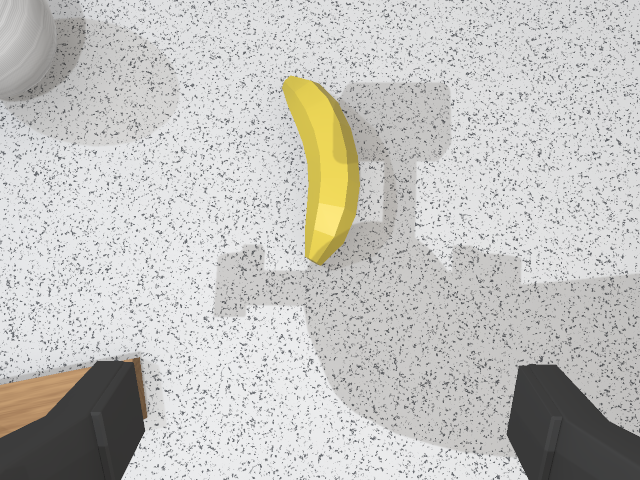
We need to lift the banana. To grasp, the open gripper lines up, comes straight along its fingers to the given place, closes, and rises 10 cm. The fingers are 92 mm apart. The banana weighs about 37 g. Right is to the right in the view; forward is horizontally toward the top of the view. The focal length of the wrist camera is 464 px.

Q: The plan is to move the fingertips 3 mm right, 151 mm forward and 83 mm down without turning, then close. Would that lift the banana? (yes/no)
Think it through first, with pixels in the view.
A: Open fingertips: (235, 38) and (428, 38)
Their height above the table: 45 mm
Way in: clear.
Between the pads: nothing. They close 33 mm to the side of it.
Answer: no
